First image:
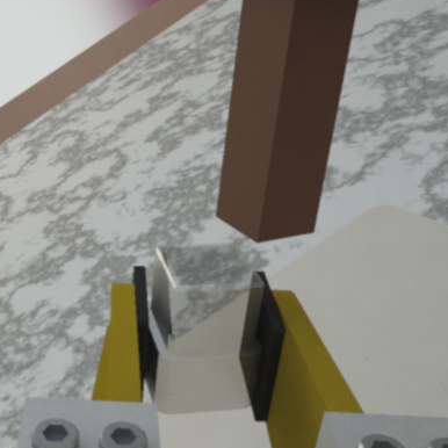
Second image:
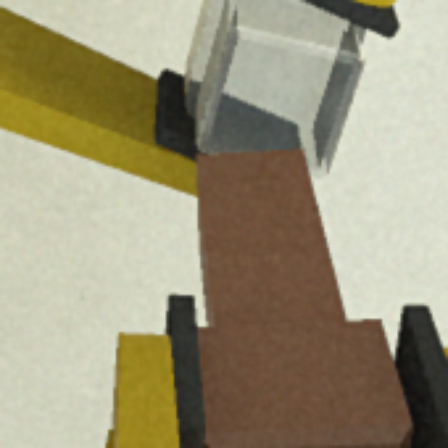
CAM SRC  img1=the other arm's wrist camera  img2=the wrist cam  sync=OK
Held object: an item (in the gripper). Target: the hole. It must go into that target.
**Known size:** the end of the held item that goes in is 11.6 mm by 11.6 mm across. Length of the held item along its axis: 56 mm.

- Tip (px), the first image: [263, 224]
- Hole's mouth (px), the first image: [207, 264]
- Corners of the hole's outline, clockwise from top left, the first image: [162, 247], [231, 244], [257, 281], [181, 285]
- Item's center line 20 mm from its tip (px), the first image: [282, 107]
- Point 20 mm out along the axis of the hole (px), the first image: [221, 156]
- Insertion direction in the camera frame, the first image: [-0.03, 0.88, 0.48]
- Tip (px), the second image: [250, 199]
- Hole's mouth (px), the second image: [279, 105]
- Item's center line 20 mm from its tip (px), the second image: [265, 290]
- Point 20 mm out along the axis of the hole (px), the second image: [288, 178]
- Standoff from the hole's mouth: 8 mm
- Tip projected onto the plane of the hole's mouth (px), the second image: [248, 170]
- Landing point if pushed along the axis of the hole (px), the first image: [256, 265]
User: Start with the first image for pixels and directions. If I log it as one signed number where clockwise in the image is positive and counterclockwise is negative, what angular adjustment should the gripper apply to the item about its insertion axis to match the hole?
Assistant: 16°
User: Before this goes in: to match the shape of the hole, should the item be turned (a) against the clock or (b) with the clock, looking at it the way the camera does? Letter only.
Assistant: b
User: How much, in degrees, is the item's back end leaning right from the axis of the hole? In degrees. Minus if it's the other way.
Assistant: 0
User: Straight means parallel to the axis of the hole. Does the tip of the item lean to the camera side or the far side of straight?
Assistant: It leans to the camera side, by 3°.
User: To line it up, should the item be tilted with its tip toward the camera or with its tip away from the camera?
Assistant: Tilt it 3° with its tip away from the camera.
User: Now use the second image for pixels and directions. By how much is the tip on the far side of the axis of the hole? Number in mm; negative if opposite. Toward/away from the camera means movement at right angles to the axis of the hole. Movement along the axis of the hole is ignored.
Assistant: 8
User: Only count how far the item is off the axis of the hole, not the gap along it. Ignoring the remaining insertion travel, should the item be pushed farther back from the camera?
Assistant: No.
